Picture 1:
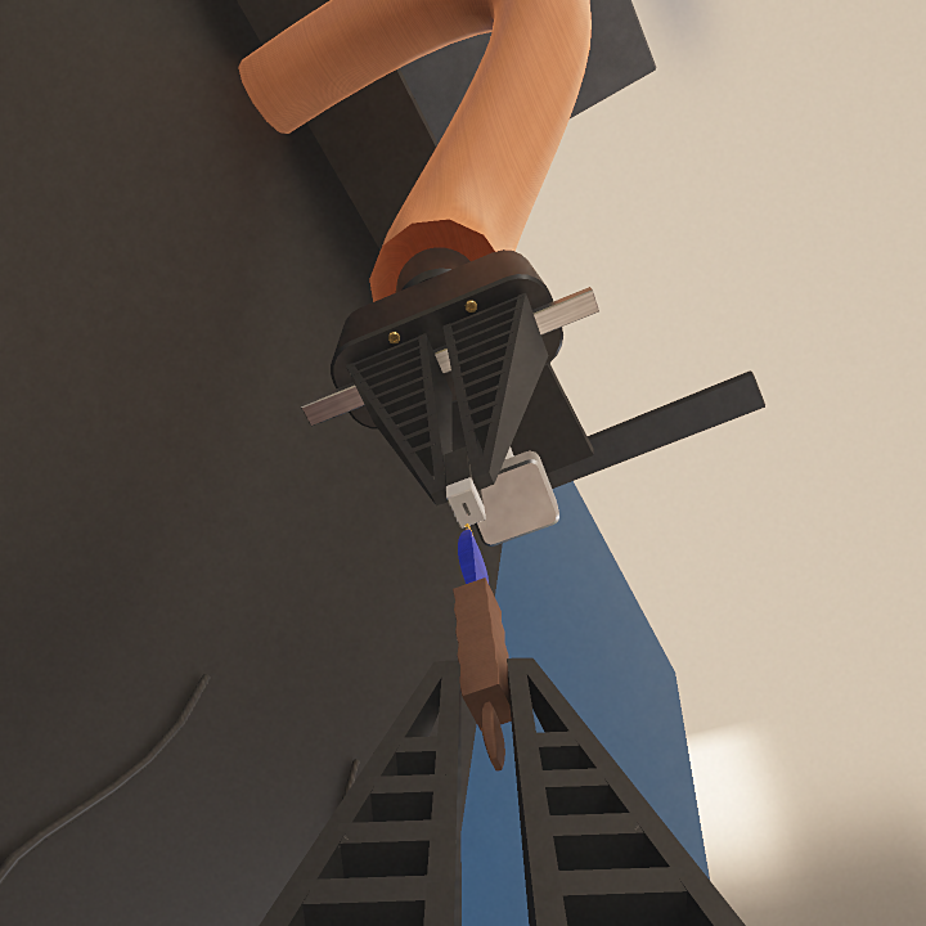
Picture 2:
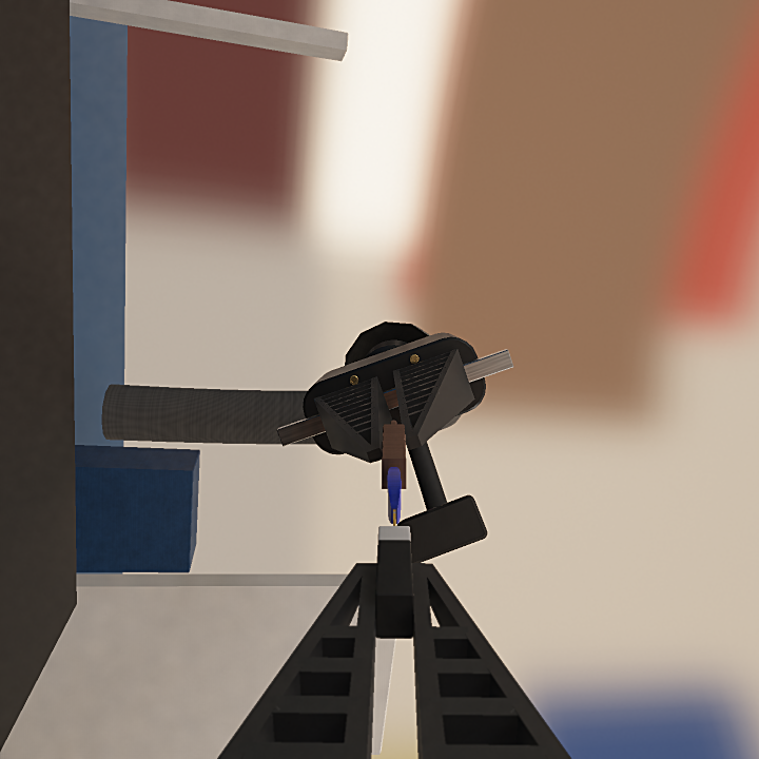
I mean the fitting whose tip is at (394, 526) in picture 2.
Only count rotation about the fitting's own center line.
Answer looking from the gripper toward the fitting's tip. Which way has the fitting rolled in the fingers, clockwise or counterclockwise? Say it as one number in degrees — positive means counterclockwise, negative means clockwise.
19

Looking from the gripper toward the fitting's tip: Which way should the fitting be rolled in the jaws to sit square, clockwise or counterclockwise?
clockwise

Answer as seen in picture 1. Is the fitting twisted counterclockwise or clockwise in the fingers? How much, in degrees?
counterclockwise, 19 deg

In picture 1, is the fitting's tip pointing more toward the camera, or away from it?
away
